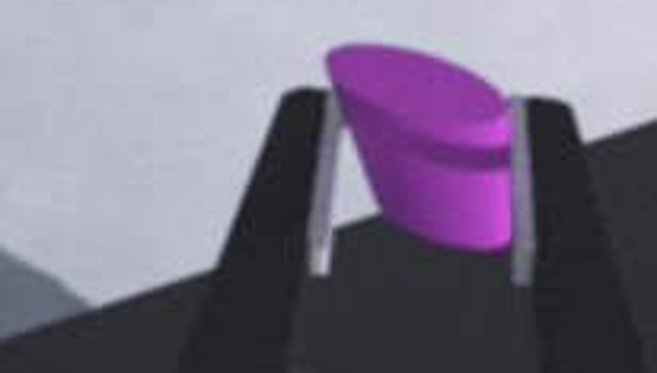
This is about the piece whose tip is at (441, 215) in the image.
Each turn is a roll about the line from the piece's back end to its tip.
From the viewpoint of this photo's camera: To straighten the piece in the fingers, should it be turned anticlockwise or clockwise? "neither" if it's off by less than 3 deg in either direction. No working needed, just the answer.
anticlockwise

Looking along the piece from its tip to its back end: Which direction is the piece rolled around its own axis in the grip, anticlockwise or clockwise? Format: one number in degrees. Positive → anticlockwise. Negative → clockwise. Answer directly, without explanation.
16
